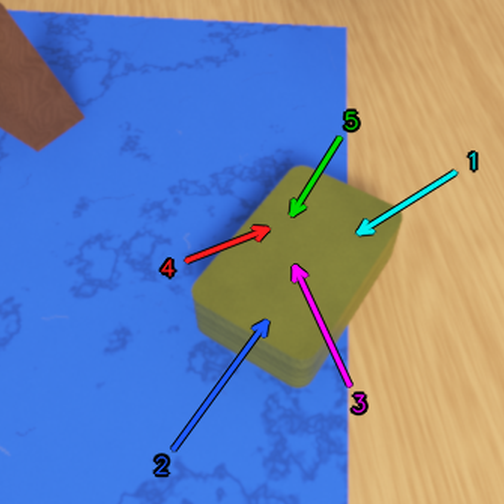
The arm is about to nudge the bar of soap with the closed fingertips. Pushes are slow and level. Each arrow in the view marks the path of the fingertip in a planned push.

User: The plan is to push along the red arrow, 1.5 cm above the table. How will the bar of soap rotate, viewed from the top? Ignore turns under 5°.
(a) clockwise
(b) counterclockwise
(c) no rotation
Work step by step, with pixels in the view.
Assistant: The push goes from (187, 260) to (267, 229).
In the view, it goes mostly right.
The center of mass is at (300, 268).
The push's line passes above the center of mass.
Pushing right, above the center of mass, turns it clockwise.
Answer: a
